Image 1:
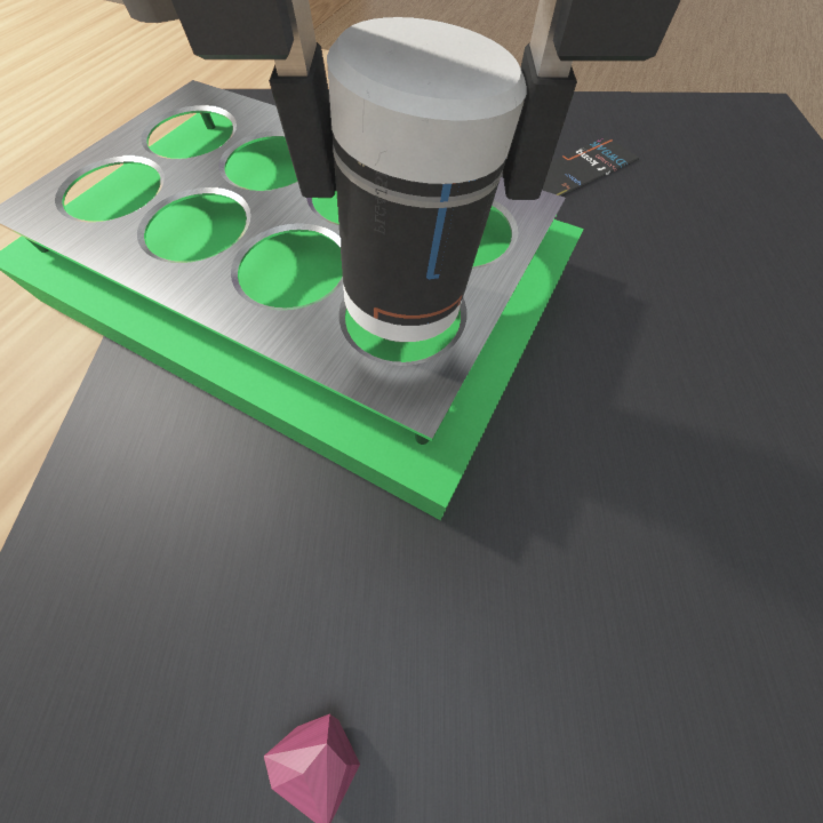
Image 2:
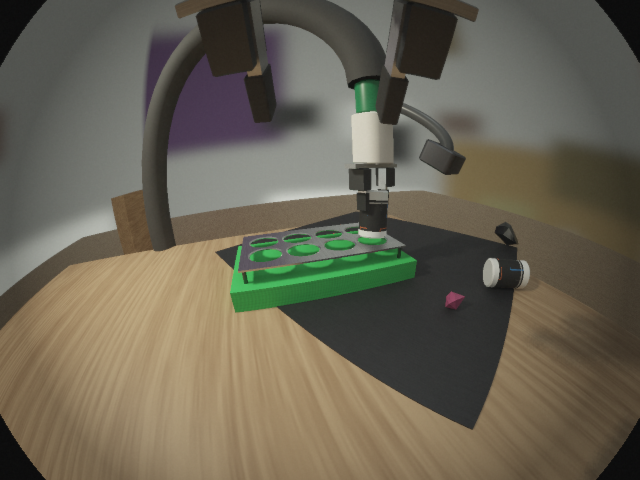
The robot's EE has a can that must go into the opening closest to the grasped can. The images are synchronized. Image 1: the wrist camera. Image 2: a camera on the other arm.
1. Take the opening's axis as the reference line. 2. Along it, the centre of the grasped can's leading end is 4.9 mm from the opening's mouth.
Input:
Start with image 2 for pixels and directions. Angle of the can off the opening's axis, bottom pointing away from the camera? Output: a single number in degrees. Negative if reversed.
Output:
-7
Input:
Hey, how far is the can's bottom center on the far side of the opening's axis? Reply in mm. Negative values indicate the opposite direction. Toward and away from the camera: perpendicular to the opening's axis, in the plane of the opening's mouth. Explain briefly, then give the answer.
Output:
Image 2: bottom at [372, 235], opening at [372, 239]
Image 1: bottom at [402, 300], opening at [402, 311]
Let g be the gap along the axis, d the offset away from image 2's camera, and s the offset to the right in image 2
s ≈ -0.2 mm
In image 2 it looks 4.7 mm out along the axis: 0.94 g + 0.34 d = 4.7
In image 1 it looks -0.1 mm across the axis (right is positive): 0.86 d + 0.51 s = -0.1
Solving: g = 5.0 mm, d = 0.0 mm
So: 0.0
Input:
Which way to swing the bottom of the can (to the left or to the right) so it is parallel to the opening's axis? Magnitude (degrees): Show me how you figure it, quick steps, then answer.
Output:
Bottom at [372, 235]
50 mm back along its center line: [373, 198]
If it were straight, that would be at [373, 198]
The difference has a component of 0.9 px to the right
At about 0.77 px/mm, that's 0.9 / 0.77 = 1.2 mm
Its upper end leans asin(1.2 / 50) = 1° that way, so its bottom points to the left
So: Right, 1°
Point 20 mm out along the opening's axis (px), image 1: [401, 264]
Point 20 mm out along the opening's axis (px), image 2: [372, 225]
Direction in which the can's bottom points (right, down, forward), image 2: [-0.01, 0.97, 0.23]
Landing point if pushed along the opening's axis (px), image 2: [372, 239]
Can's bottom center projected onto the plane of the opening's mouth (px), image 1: [402, 310]
